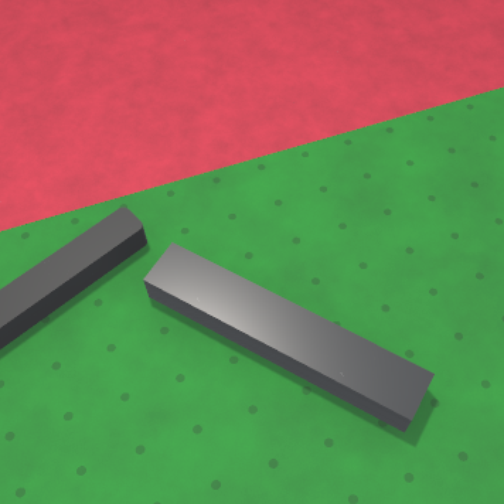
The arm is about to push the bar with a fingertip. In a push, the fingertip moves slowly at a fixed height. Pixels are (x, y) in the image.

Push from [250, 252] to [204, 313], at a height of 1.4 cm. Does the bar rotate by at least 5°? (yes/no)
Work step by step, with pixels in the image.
In the image, it goes mostly down.
The center of mass is at [283, 333].
The push's line passes left of the center of mass.
Pushing down, left of the center of mass, turns it counterclockwise.
Answer: yes
